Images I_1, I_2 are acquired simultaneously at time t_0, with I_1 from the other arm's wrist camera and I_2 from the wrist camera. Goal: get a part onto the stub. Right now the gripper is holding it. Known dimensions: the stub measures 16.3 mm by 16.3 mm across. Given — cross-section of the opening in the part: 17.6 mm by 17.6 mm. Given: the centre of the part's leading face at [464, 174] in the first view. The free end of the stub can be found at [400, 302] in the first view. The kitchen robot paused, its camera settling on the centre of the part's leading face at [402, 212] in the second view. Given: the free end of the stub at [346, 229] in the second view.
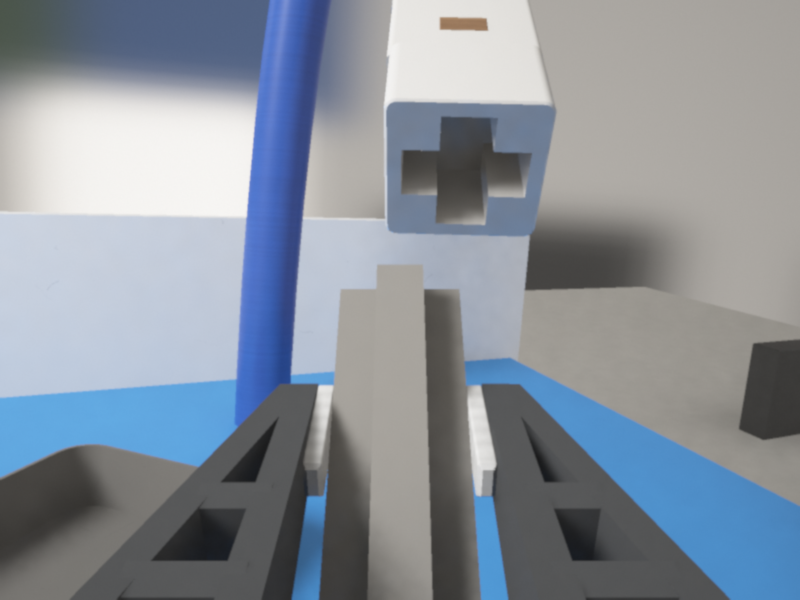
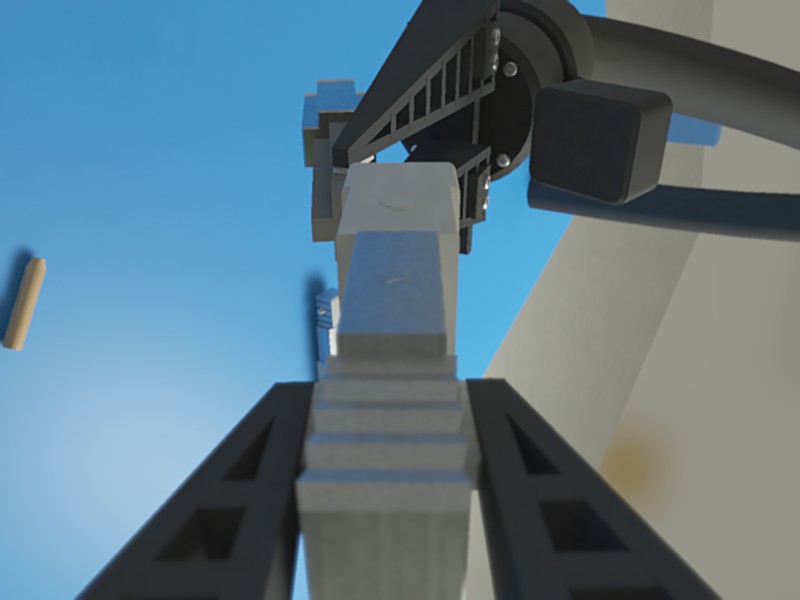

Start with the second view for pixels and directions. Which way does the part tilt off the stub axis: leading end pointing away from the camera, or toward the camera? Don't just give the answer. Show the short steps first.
If it were straight, the part would be seen about 23° from end-on
It's seen about 20° from end-on
Its back end leans 23 - 20 = 3° toward the camera, so its leading end points away from the camera
Answer: Away

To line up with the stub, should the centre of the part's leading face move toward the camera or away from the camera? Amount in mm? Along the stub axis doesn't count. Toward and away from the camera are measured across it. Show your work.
The second view: leading end at [402, 212], stub at [346, 229]
The first view: leading end at [464, 174], stub at [400, 302]
Let g be the gap along the axis, d the offset away from the second view's camera, and s the offset to the right in the second view
s ≈ 13.1 mm
In the second view it looks -2.7 mm out along the axis: 0.39 g + 0.91 d - 0.1 s = -2.7
In the first view it looks 17.8 mm out along the axis: 0.79 g + 0.08 d + 0.61 s = 17.8
Solving: g = 13.1 mm, d = -7.2 mm
Answer: 7.2 mm away

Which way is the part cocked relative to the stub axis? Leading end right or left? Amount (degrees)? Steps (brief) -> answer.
Leading end at [402, 212]
50 mm back along its center line: [396, 327]
If it were straight, that would be at [436, 336]
The difference has a component of 38.0 px left
At about 6.69 px/mm, that's 38.0 / 6.69 = 5.7 mm
Its back end leans asin(5.7 / 50) = 7° that way, so its leading end points right
Answer: 7° right

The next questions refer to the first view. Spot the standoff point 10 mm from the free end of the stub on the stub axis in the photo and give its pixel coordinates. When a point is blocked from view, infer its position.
[400, 249]

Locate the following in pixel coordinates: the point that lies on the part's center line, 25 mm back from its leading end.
[459, 86]

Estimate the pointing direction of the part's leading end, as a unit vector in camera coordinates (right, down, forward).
[-0.04, 0.71, -0.71]

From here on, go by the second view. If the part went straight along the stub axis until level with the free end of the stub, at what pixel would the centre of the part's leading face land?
[396, 191]

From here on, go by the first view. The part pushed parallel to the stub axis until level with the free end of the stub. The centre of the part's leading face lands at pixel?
[470, 244]
